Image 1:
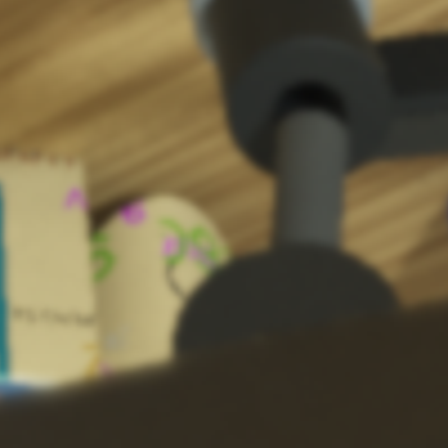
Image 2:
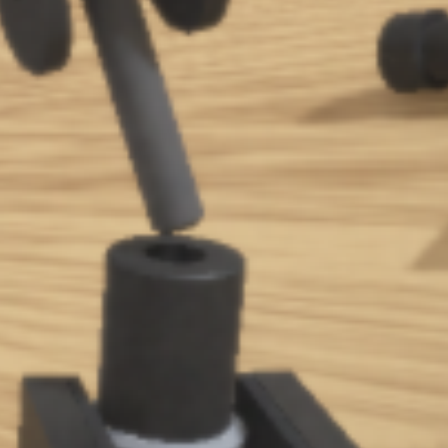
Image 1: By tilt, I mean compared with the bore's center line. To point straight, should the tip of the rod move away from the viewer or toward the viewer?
away

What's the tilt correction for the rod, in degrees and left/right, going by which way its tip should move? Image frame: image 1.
14° left
